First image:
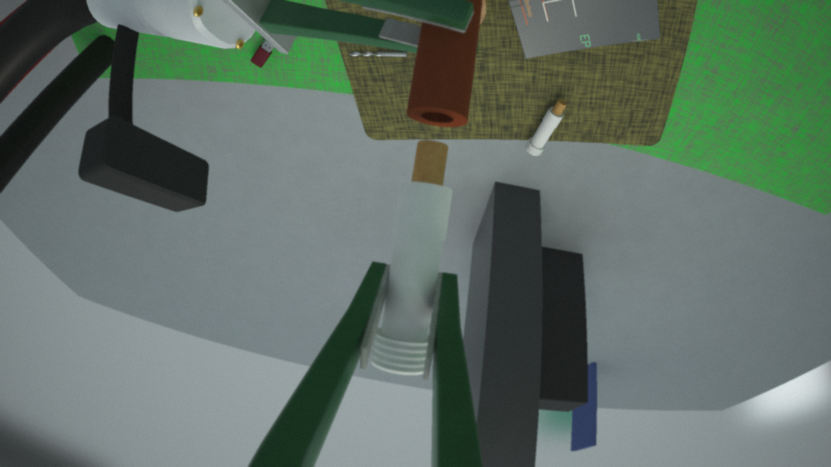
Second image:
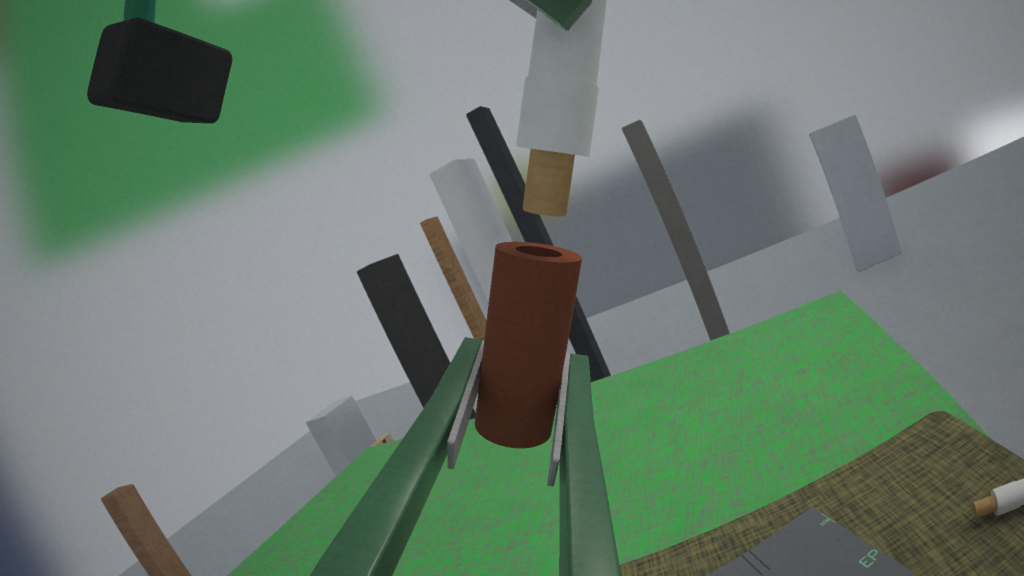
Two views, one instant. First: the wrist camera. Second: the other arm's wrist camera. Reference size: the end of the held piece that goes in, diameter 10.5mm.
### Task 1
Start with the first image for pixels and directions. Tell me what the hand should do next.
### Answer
It's lined up and straight, so slide it straight in.
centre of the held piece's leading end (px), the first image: (433, 144)
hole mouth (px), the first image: (437, 117)
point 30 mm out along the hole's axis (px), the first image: (424, 204)
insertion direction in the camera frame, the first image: [0.15, -0.99, 0.02]
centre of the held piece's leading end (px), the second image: (544, 212)
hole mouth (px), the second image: (538, 251)
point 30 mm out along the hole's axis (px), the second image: (556, 126)
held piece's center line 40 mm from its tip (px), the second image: (566, 46)
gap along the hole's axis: 9 mm
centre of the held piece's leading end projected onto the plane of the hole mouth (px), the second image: (538, 251)
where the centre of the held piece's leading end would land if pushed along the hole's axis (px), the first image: (437, 117)
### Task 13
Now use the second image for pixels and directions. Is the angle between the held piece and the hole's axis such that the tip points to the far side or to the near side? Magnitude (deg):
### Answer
0°
